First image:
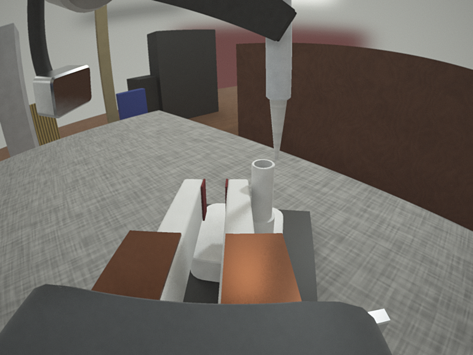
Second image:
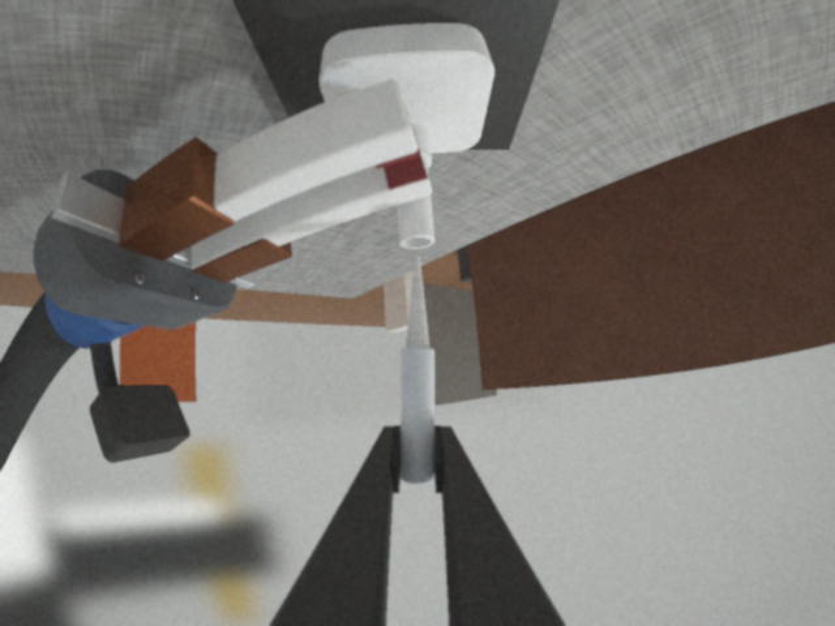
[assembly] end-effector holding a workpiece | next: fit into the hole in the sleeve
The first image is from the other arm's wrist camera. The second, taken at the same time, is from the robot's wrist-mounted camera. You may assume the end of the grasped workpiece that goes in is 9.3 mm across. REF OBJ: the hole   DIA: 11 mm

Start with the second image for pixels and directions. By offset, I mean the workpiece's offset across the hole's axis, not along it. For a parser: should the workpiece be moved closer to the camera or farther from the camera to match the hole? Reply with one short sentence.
It should be moved closer to the camera.

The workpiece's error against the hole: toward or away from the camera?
Away

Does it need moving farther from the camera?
No.

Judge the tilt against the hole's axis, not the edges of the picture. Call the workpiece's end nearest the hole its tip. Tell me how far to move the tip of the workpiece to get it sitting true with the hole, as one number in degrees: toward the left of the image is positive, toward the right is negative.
4°

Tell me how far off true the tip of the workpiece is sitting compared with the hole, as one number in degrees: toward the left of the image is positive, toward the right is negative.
-4°

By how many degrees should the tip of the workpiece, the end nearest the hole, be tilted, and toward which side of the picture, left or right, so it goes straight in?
4° to the left
